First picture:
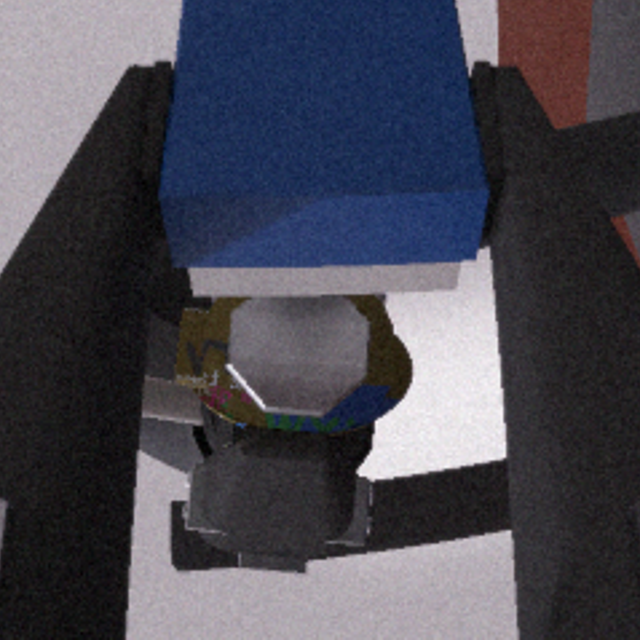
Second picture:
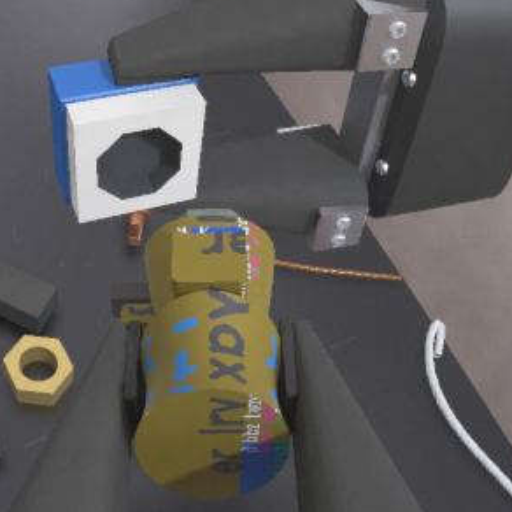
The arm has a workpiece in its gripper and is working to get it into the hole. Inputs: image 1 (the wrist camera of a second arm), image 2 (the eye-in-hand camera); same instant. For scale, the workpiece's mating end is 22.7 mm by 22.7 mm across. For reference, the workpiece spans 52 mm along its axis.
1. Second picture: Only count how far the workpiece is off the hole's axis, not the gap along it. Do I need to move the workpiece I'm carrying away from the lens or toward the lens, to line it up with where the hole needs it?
I need to move it away from the lens.

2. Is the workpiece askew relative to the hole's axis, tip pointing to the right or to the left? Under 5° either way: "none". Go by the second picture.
Right

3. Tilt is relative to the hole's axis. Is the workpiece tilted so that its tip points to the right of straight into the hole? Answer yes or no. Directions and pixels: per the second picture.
yes

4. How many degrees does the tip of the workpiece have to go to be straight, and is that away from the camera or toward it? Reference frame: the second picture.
10°, toward the camera

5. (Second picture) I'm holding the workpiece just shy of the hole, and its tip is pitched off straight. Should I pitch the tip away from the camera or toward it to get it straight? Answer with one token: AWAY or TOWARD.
TOWARD

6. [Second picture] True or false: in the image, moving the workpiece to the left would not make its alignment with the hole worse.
True

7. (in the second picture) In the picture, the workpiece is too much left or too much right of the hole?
Too much right
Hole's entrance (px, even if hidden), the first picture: (322, 193)
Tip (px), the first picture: (299, 344)
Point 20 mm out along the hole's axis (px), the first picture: (323, 271)
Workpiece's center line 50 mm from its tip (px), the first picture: (294, 374)
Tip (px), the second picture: (209, 243)
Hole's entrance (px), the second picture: (139, 164)
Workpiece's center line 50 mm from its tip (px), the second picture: (212, 444)
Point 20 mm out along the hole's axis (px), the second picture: (165, 218)
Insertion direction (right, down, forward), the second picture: [-0.39, -0.64, 0.67]
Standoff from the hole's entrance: 0.0337 m
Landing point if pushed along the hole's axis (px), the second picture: (160, 149)
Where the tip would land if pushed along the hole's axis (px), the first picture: (294, 225)
